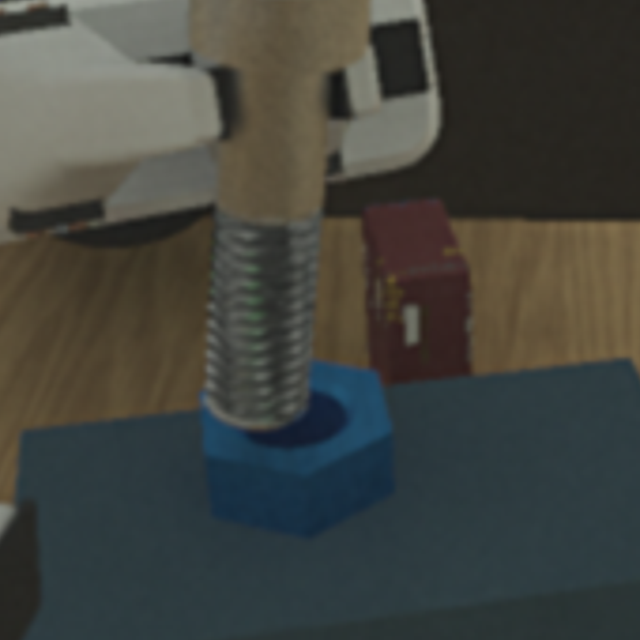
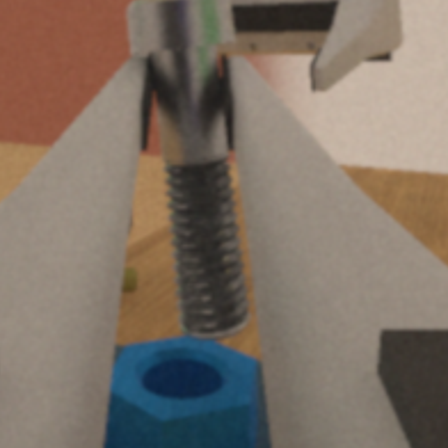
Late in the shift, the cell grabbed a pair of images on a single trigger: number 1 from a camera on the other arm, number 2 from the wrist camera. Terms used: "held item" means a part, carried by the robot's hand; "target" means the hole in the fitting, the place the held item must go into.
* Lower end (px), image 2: (215, 324)
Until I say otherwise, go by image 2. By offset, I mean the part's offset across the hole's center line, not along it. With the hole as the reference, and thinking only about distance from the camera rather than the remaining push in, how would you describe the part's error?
Further from the camera than the target
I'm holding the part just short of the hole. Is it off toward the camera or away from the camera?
It's off away from the camera.
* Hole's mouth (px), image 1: (294, 411)
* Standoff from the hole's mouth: 7 mm
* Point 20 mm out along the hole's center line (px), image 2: (183, 265)
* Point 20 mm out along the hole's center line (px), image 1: (285, 304)
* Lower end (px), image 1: (256, 402)
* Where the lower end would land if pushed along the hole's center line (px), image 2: (215, 359)
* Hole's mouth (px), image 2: (182, 371)
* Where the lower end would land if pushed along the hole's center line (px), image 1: (259, 438)
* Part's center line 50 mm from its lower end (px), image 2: (187, 87)
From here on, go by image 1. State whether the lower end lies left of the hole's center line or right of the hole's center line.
Left
